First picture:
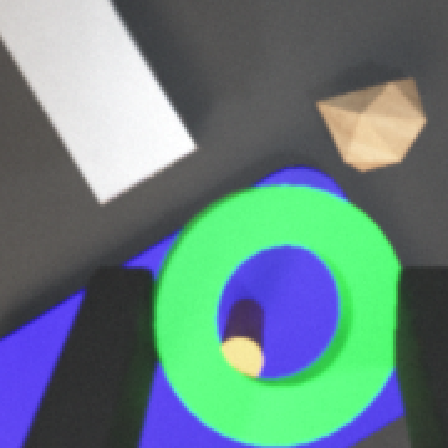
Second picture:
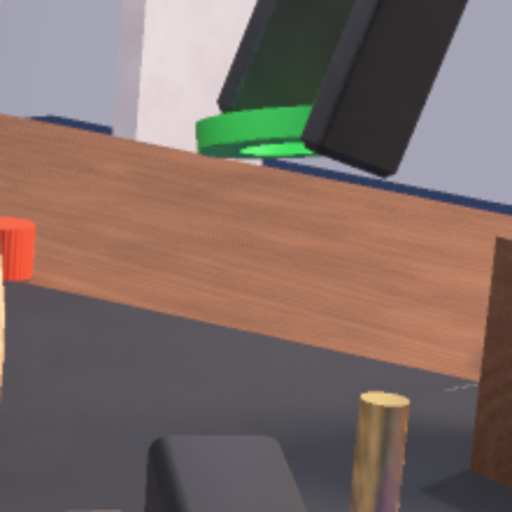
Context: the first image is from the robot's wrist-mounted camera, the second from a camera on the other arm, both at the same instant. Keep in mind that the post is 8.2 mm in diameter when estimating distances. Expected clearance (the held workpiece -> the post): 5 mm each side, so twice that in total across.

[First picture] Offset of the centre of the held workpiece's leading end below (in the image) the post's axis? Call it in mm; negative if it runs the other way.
-17.6

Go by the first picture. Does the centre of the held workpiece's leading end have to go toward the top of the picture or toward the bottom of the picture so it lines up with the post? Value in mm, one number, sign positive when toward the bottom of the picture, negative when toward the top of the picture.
+17.6

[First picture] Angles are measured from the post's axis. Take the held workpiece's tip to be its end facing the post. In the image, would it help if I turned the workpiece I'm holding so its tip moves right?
Yes

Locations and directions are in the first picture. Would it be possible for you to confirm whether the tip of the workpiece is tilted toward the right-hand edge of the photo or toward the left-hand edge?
It is tilted toward the left-hand edge.

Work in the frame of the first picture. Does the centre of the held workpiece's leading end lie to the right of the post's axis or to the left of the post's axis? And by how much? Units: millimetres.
Right, 6.4 mm

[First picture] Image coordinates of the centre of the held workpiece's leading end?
(274, 309)

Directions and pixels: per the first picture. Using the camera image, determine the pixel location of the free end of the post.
(239, 361)

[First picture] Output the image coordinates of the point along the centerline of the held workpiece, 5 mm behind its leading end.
(285, 316)

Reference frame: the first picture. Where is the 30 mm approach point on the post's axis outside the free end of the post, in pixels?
(231, 412)

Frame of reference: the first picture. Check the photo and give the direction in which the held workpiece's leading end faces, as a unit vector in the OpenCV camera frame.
[-0.28, -0.03, 0.96]

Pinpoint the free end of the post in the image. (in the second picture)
(385, 399)

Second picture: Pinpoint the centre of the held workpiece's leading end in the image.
(296, 148)

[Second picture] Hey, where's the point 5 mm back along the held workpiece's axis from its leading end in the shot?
(294, 119)

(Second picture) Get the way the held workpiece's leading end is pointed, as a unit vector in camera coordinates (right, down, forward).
[0.03, 1.00, -0.06]

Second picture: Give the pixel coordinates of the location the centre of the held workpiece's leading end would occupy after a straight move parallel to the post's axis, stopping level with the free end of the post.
(274, 389)

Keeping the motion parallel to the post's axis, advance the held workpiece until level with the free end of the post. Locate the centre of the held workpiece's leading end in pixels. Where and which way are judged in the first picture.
(275, 263)
